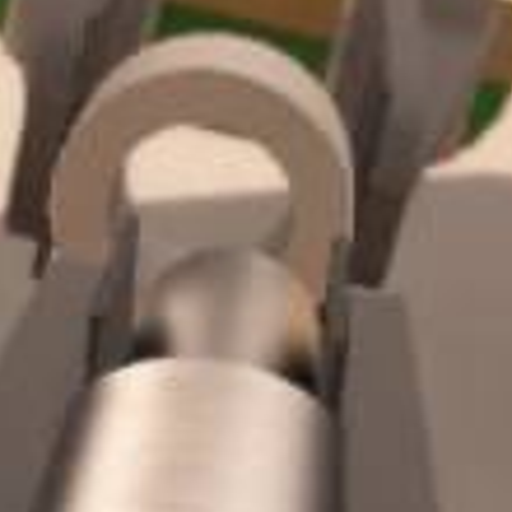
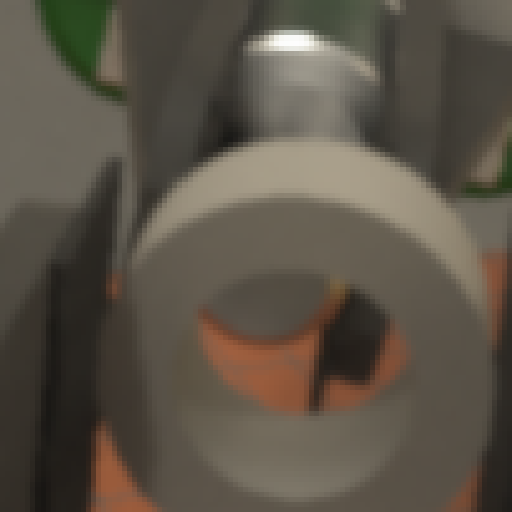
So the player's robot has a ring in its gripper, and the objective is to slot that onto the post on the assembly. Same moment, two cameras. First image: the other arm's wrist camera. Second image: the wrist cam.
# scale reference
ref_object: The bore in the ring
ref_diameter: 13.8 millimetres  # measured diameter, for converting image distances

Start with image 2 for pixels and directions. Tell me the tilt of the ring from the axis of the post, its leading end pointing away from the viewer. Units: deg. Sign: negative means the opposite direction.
0

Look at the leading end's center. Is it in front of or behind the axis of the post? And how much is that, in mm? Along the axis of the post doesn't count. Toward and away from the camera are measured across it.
3 mm in front

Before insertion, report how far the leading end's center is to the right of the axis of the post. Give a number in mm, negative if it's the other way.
+3
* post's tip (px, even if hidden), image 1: (229, 325)
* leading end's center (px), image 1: (200, 215)
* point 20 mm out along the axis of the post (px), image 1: (243, 232)
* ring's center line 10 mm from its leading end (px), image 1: (209, 176)
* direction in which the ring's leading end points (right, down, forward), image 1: [-0.11, 0.24, -0.97]
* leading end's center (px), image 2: (306, 311)
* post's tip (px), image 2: (262, 272)
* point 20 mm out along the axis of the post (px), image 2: (232, 393)
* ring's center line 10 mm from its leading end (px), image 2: (294, 376)
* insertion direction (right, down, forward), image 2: [0.11, -0.22, 0.97]
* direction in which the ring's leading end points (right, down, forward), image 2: [0.11, -0.22, 0.97]
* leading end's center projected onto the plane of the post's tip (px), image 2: (318, 241)
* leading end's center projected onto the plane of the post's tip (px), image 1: (185, 273)
